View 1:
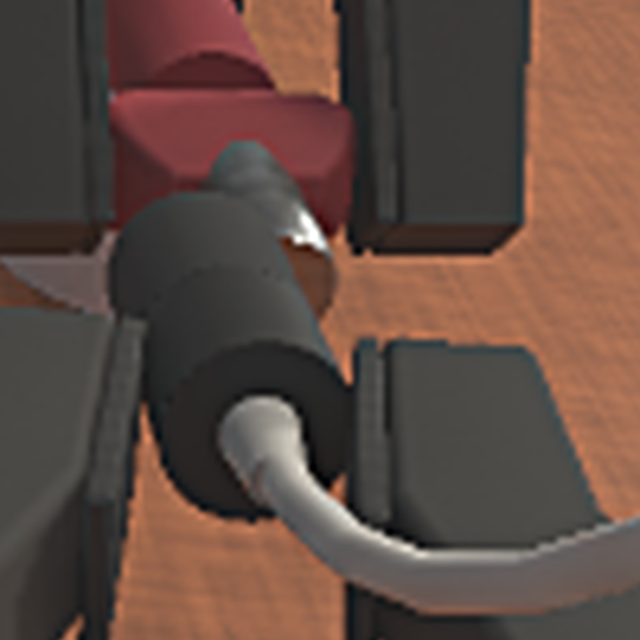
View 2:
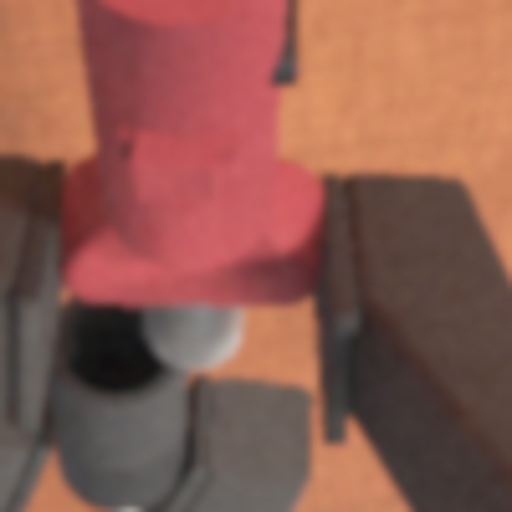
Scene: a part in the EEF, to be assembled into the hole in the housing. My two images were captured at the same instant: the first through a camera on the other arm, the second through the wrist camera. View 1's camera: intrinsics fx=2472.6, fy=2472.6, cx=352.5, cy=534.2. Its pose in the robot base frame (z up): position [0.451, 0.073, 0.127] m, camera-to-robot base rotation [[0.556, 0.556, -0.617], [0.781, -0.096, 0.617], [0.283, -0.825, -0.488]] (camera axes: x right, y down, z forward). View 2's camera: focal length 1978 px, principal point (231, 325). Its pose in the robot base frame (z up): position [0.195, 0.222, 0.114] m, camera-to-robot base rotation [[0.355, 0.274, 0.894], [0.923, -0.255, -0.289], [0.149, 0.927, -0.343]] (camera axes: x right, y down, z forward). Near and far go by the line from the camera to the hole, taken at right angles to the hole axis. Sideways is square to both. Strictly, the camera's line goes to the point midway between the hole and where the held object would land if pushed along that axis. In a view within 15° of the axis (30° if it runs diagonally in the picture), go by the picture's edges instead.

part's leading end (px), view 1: (282, 288)
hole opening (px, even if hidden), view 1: (194, 272)
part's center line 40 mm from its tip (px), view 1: (174, 52)
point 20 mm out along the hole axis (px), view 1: (151, 166)
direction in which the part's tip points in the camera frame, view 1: [0.24, 0.55, -0.80]
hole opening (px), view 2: (117, 343)
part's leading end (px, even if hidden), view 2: (194, 325)
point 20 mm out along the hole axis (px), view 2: (114, 226)
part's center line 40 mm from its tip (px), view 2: (184, 98)
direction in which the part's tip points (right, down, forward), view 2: [0.00, 0.35, 0.94]
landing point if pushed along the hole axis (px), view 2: (194, 330)
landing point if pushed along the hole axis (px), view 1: (284, 294)
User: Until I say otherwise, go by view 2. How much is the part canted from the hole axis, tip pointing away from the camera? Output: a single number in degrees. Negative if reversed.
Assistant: 5
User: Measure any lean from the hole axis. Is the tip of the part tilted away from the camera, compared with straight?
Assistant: Yes
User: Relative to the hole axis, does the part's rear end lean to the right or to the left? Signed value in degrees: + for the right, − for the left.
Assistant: -2
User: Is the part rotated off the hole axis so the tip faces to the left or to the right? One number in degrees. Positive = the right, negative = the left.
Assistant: 2
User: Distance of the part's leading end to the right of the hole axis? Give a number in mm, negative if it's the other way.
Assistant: 6.2
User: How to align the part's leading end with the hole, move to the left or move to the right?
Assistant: left
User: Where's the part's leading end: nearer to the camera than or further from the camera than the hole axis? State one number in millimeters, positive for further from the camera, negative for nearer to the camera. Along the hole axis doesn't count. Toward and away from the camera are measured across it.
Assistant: 1.3
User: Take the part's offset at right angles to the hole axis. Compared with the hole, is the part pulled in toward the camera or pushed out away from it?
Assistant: Pushed out
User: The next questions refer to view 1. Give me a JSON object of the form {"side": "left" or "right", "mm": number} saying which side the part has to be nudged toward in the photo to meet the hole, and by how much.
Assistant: {"side": "left", "mm": 4.9}
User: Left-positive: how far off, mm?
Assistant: -4.9 mm
